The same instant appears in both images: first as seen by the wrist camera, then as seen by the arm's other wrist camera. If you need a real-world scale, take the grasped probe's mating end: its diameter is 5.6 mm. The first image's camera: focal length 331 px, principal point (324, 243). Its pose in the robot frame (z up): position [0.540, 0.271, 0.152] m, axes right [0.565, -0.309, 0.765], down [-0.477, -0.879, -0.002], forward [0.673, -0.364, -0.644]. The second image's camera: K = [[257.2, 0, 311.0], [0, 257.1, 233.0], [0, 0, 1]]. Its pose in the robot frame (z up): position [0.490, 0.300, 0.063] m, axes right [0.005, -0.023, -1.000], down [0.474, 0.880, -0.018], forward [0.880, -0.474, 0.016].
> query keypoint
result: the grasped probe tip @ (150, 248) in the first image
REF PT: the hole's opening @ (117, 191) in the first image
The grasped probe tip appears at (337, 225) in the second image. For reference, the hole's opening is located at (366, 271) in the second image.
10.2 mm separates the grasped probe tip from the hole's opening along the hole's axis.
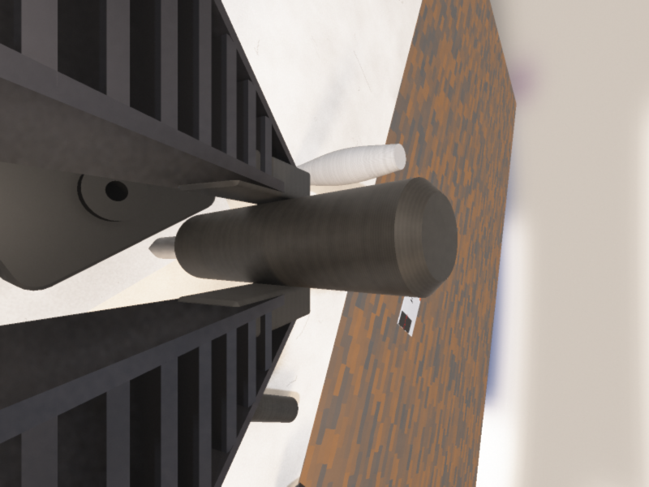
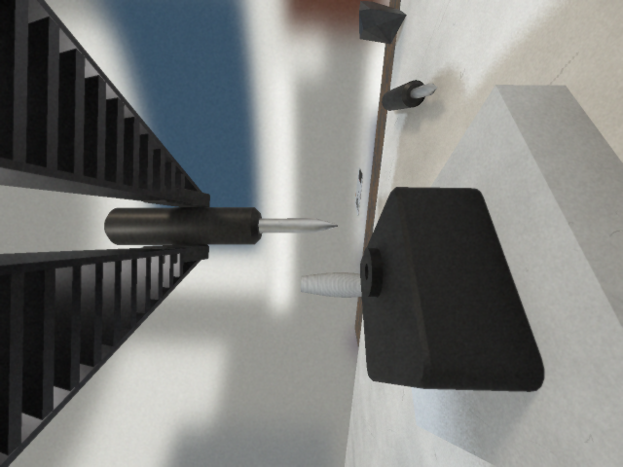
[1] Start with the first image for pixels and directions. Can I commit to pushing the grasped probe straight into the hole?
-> Not yet. Move the grasped probe 17.2 mm toward the top of the picture and 1.8 mm toward the viewer. Then guide it straight in.
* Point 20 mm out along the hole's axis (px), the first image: (145, 182)
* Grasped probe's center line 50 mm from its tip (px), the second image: (204, 226)
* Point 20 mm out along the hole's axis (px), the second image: (310, 270)
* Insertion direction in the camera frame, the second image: [1.00, 0.02, -0.02]
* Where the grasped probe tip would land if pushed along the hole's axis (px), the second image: (364, 225)
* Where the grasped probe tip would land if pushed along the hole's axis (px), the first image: (135, 248)
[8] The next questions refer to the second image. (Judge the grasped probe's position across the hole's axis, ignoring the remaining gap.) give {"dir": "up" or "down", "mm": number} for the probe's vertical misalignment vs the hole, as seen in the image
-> {"dir": "up", "mm": 16.8}
